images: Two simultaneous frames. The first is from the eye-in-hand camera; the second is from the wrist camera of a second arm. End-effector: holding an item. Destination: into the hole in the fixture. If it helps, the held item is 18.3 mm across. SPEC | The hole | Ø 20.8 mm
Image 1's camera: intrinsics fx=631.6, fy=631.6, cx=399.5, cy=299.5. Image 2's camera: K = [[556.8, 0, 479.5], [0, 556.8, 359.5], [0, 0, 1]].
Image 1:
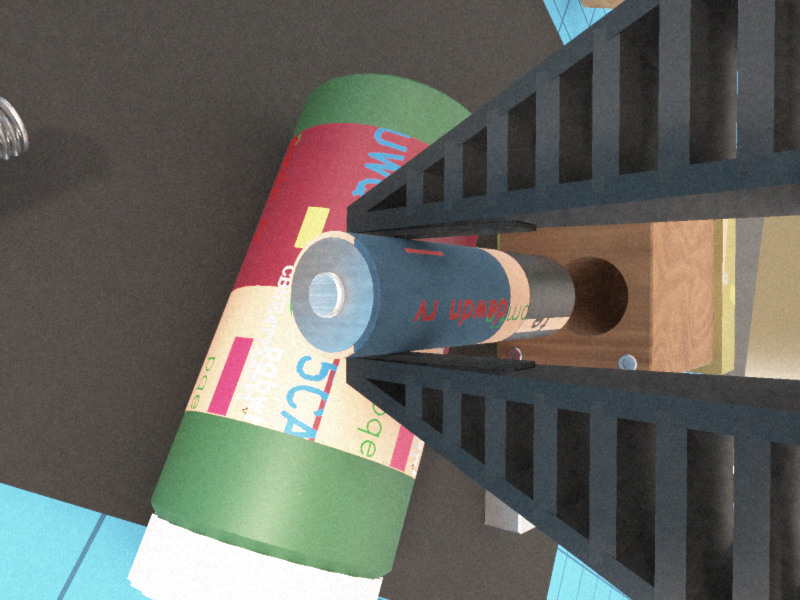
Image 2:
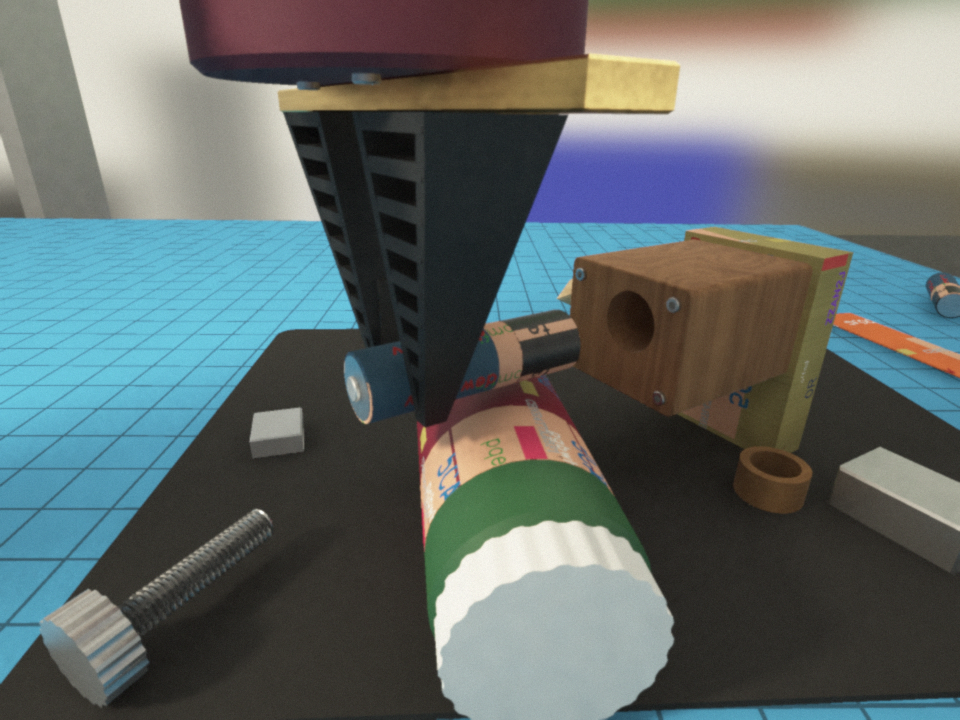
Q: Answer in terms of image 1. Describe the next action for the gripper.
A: It's lined up and straight, so slide it straight in.
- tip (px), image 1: x=536, y=296
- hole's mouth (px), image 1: x=587, y=296
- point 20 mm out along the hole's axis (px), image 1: x=554, y=296
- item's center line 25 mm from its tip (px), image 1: x=477, y=295
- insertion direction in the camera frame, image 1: [0.62, 0.00, 0.78]
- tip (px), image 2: x=561, y=338
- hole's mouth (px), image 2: x=629, y=322
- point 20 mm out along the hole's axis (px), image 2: x=583, y=333
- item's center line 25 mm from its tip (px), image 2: x=492, y=355
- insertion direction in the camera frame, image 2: [0.84, -0.21, 0.49]
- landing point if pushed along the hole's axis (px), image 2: x=629, y=322
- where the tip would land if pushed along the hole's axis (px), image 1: x=587, y=296
